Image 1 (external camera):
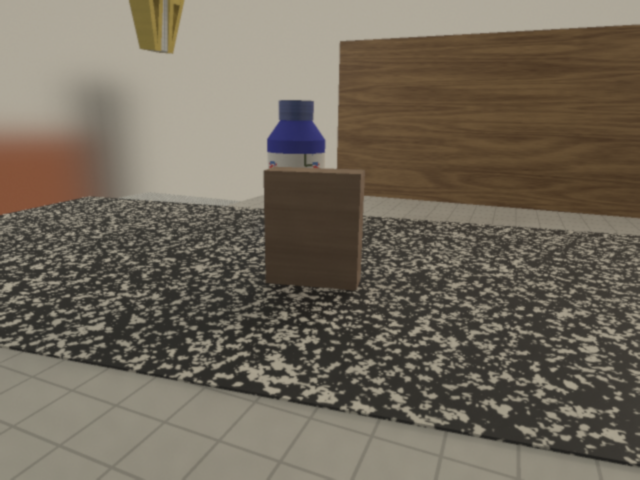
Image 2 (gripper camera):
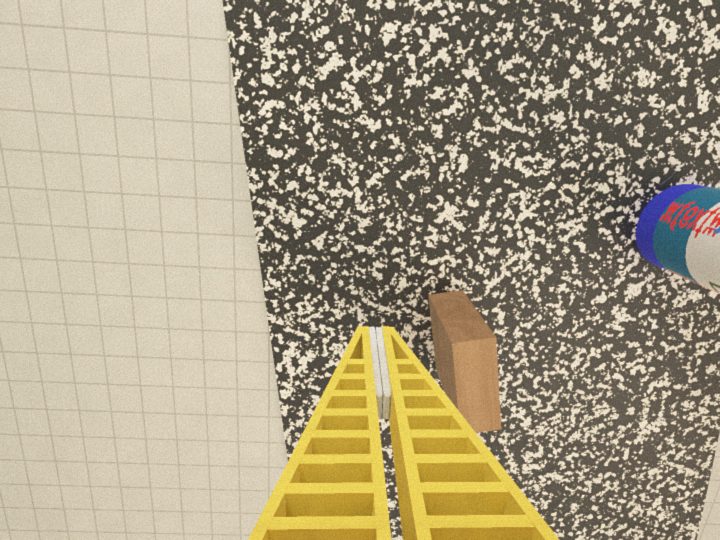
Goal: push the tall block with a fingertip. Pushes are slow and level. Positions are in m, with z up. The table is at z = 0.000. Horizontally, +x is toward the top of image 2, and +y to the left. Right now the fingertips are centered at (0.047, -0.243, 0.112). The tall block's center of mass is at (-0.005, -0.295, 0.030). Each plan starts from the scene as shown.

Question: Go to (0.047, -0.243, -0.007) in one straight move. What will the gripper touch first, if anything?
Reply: The table

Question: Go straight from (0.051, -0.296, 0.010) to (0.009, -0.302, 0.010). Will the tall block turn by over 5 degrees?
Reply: Yes.

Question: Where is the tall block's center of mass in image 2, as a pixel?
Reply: (461, 356)
